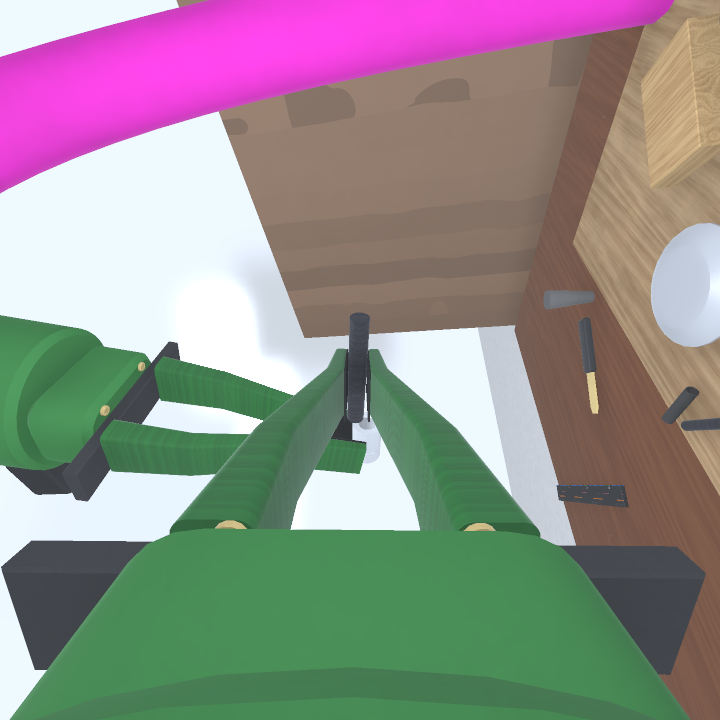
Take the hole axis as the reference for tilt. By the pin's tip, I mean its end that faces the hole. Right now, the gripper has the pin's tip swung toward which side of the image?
Left
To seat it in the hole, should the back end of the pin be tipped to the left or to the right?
left
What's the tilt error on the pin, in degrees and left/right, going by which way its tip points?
2° left
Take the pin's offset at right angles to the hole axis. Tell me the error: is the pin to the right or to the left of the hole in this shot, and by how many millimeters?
To the left, 6.3 millimeters
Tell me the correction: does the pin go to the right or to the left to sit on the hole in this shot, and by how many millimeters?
To the right, 6.3 millimeters
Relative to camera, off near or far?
Near
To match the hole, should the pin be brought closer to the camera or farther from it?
Farther
